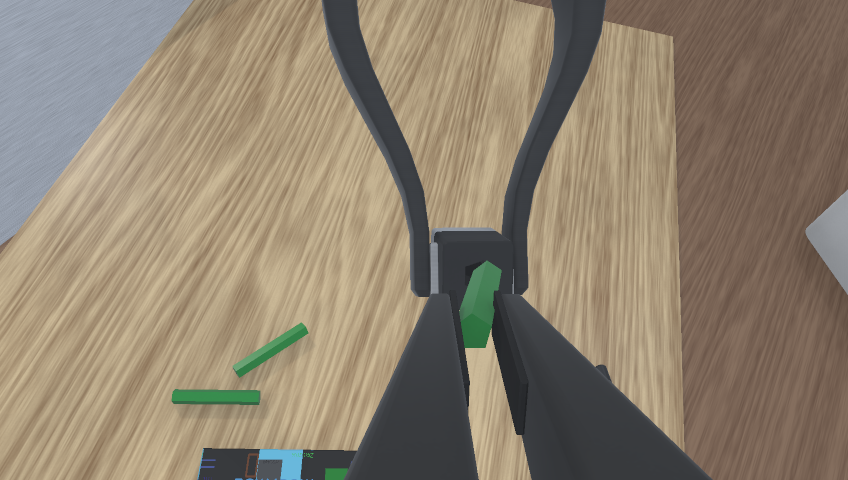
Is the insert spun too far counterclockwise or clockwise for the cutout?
Counterclockwise
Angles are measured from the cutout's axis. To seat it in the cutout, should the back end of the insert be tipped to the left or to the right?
right
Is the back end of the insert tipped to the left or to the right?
left
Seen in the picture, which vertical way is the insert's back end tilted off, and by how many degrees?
Down, 2°
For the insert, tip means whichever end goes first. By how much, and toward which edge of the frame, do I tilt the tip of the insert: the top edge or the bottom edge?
2° toward the bottom edge
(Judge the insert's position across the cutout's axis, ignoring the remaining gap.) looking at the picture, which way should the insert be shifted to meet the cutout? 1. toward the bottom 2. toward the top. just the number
1
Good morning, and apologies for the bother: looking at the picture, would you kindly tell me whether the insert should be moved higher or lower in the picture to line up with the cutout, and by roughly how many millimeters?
Lower, by 3 mm
